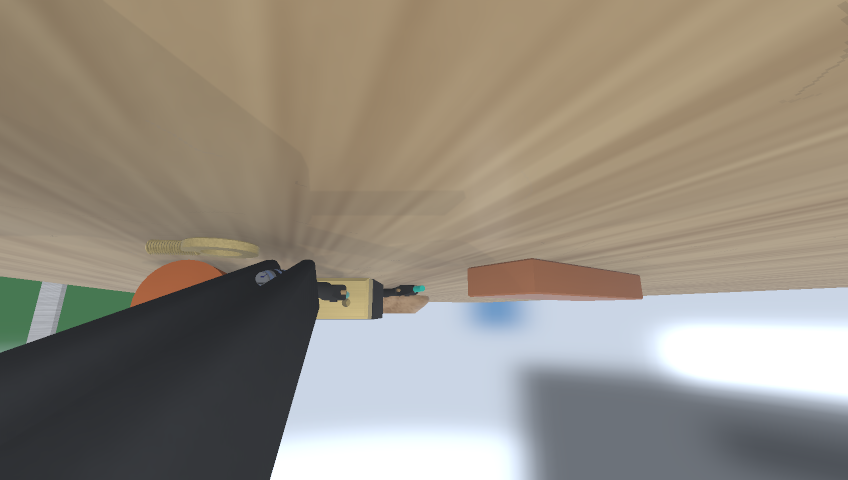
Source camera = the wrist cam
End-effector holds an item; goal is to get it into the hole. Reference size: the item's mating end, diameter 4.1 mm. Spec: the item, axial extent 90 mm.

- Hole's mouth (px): (346, 302)
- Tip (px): (345, 294)
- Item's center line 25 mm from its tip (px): (332, 292)
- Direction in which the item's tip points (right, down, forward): [0.02, 0.22, 0.97]
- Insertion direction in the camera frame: [0.02, 0.22, 0.97]
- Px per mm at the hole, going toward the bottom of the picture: 1.9
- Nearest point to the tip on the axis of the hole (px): (345, 302)
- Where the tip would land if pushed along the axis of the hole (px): (346, 295)
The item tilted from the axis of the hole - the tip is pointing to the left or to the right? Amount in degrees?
0.0°
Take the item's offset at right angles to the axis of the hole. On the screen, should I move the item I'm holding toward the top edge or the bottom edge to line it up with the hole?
bottom
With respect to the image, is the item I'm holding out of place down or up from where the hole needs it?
up
